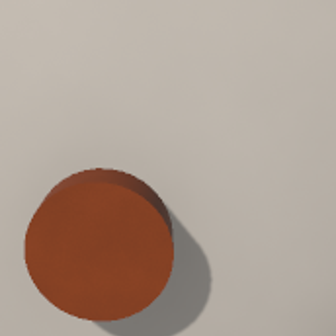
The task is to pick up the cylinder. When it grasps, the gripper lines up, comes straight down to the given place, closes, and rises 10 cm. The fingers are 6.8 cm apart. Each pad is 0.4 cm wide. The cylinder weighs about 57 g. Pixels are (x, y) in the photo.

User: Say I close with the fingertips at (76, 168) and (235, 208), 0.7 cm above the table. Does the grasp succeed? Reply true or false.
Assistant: false
